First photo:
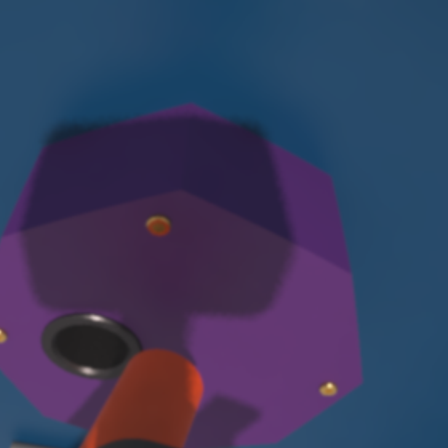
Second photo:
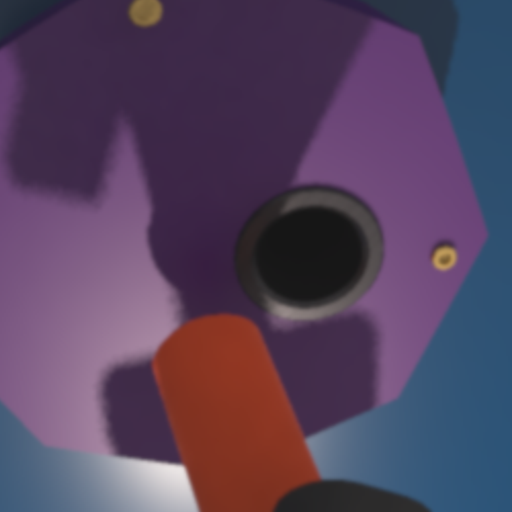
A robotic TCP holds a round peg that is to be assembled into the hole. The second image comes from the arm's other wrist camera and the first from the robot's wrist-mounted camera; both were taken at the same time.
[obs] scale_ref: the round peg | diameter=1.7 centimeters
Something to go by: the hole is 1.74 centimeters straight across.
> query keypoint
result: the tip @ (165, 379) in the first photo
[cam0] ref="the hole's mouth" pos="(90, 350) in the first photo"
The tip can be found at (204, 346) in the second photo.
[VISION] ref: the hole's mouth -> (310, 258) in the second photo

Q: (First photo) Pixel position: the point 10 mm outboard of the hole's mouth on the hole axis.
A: (83, 385)
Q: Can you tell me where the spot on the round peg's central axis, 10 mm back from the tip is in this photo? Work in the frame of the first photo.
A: (151, 408)
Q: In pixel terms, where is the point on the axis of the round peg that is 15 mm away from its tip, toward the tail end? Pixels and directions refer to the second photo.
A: (234, 426)
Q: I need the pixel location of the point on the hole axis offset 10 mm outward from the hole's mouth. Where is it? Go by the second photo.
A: (322, 290)
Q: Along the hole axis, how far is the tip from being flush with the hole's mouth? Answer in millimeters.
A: 11 mm
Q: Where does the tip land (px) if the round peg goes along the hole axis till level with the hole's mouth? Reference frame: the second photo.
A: (201, 308)
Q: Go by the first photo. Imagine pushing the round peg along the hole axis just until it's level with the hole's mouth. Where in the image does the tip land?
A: (169, 340)
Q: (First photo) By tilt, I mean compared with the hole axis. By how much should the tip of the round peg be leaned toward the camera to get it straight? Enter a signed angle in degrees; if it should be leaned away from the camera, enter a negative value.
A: 16°
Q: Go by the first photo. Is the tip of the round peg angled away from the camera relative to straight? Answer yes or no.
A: yes
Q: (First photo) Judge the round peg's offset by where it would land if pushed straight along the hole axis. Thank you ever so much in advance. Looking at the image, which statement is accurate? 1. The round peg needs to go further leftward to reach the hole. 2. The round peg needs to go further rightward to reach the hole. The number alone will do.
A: 1
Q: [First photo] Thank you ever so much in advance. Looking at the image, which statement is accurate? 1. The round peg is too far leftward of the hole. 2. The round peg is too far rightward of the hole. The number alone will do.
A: 2
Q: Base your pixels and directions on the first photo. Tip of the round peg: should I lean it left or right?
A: Left.
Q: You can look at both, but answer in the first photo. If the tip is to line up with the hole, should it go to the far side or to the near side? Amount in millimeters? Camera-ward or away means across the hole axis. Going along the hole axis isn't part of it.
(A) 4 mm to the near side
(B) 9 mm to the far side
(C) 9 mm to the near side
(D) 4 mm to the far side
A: B
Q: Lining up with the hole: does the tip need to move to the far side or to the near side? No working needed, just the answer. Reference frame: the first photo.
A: Far side
